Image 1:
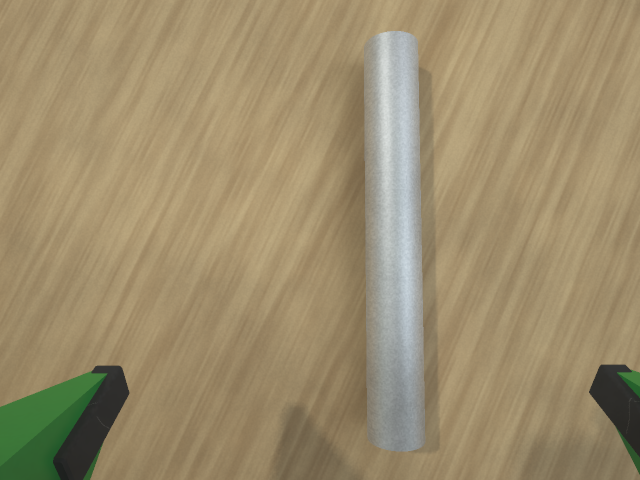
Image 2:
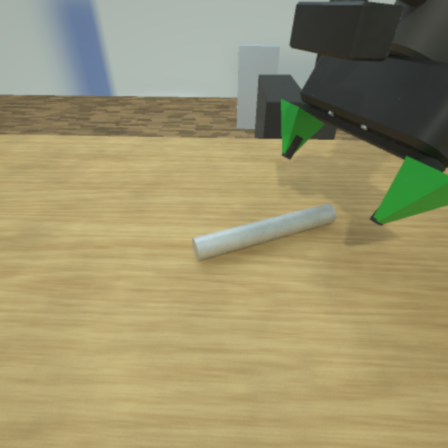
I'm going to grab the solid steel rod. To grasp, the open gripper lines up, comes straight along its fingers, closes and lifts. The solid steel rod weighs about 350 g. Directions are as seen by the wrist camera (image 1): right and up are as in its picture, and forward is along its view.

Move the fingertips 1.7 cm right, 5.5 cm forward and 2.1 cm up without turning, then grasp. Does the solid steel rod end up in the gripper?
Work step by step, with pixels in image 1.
Open fingertips: [245, 269] and [536, 269]
Their height above the table: 0.7 cm
Way in: clear.
The fingers overlap it by 1.6 cm from their tips.
Width at the pads: 1.9 cm
Once gripped, the pads press on it head-on.
Weight: about 350 g
Center of mass: [393, 236]
The pads can hold that.
Answer: Yes

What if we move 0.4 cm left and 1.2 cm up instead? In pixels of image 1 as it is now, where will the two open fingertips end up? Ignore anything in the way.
[108, 324] and [574, 323]
